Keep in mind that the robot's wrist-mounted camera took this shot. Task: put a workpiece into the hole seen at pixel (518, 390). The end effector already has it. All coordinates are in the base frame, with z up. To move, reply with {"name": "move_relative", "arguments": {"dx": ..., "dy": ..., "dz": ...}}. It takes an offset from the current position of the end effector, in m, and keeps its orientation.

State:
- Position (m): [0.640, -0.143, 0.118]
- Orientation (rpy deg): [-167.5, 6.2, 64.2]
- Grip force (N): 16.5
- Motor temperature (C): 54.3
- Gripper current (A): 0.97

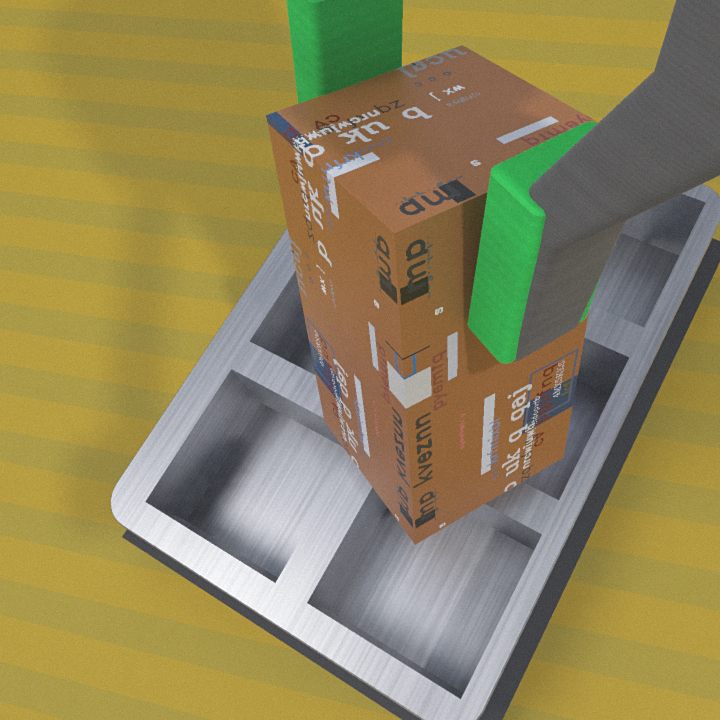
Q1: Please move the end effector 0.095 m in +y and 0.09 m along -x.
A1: {"name": "move_relative", "arguments": {"dx": -0.090, "dy": 0.095, "dz": 0.000}}
